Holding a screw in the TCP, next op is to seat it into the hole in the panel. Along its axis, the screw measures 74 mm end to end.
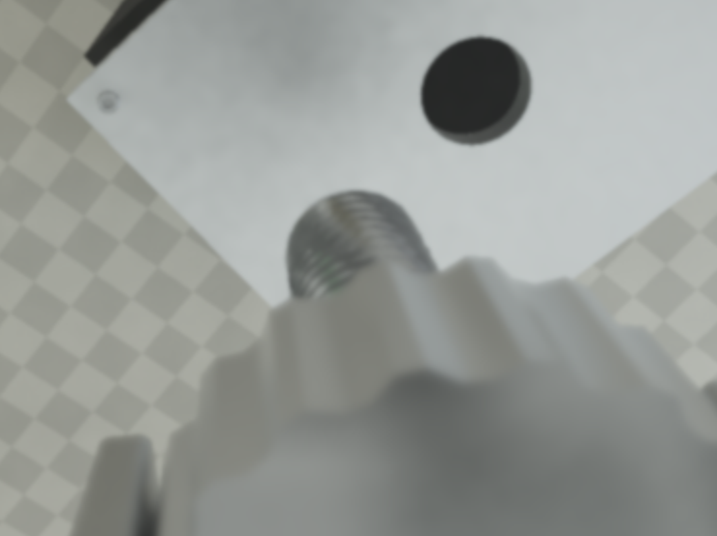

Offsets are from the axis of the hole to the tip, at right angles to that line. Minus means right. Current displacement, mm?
27 mm
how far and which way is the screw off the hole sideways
27 mm left
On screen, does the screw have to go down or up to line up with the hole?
Up
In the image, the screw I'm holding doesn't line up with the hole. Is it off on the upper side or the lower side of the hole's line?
lower
